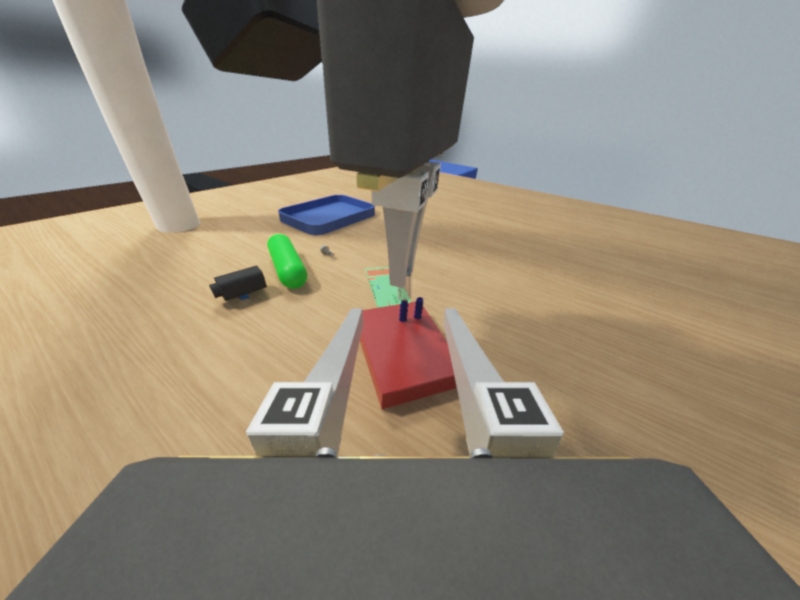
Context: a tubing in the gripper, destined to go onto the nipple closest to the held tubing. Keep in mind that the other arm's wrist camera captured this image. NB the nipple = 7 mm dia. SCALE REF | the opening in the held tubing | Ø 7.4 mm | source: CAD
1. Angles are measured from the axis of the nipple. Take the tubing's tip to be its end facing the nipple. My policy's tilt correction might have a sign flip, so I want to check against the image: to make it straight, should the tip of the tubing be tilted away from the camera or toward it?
The tip should be tilted toward the camera.
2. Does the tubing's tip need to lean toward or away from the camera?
It needs to lean toward the camera.
